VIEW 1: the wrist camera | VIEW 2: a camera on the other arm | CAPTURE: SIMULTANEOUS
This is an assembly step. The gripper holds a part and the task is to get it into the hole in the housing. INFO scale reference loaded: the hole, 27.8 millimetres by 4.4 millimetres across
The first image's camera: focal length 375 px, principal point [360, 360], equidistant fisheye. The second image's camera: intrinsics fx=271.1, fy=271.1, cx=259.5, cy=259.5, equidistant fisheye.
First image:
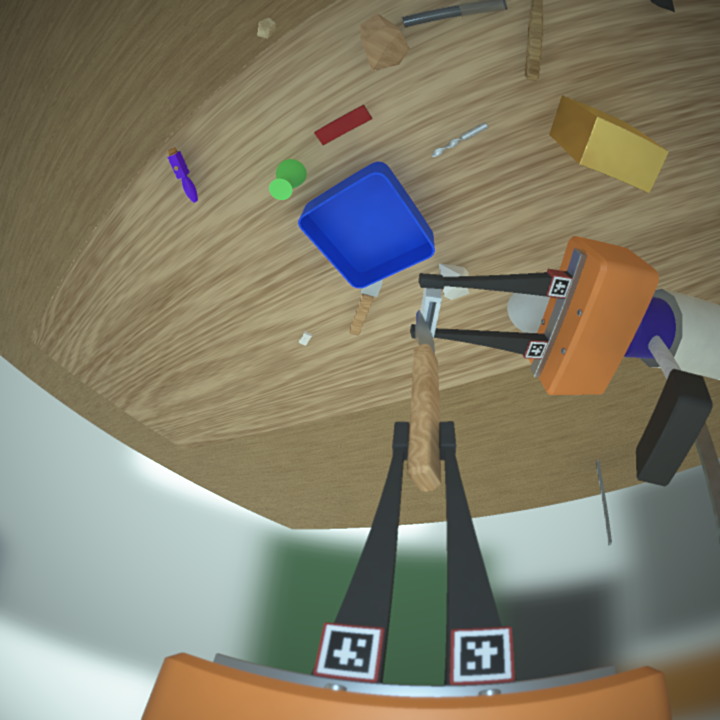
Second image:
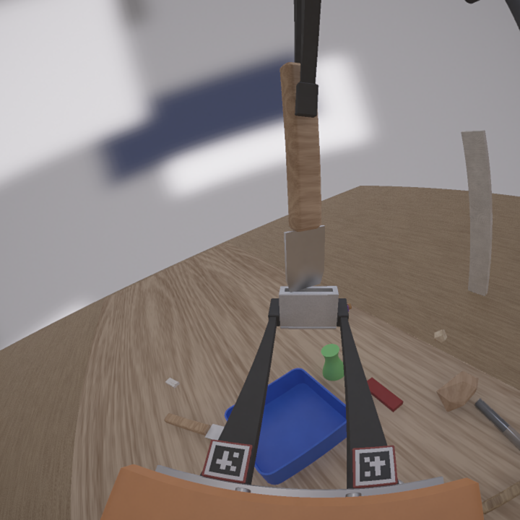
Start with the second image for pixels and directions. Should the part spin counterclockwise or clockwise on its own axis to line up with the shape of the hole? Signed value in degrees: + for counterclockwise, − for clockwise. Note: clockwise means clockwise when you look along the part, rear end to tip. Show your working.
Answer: Across its tip, its midline runs from [290, 292] to [319, 283]
Matched to the hole, that would run from [288, 287] to [322, 287]
So it's rolled about 33° counterclockwise
Answer: -33
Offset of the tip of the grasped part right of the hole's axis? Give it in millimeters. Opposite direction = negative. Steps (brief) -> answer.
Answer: Tip at [305, 287], hole at [308, 290]
Gap along the axis ≈ 0.2 mm
Pushed straight in, it lands at [305, 288]
Its miss has a component of 3.2 px left
Scale that way ≈ 1.73 px/mm
Offset = 3.2 / 1.73 = 1.8 mm
Answer: -1.8
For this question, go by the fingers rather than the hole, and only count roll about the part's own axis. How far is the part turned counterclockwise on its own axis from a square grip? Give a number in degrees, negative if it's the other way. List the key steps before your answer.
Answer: Across its tip, its midline runs from [290, 292] to [319, 283]
Square in the fingers, that would run from [288, 289] to [322, 286]
So it's rolled about 23° counterclockwise
Answer: 23
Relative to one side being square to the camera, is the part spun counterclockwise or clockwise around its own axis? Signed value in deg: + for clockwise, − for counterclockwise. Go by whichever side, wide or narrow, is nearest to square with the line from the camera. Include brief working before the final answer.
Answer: Across its tip, its midline runs from [290, 292] to [319, 283]
Square to the camera, that would run from [288, 287] to [322, 287]
So it's rolled about 33° counterclockwise
Answer: -33
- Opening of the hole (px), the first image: [429, 320]
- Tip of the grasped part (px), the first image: [425, 322]
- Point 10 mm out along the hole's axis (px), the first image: [429, 328]
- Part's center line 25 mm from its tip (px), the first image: [425, 344]
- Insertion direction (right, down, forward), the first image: [0.15, -0.61, 0.78]
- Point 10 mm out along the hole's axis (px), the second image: [308, 274]
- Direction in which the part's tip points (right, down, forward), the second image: [0.06, 0.93, 0.37]
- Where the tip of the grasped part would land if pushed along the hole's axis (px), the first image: [425, 322]
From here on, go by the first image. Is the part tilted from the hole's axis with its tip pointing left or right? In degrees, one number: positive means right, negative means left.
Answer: -1
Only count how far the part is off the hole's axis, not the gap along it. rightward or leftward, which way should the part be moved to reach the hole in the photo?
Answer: rightward
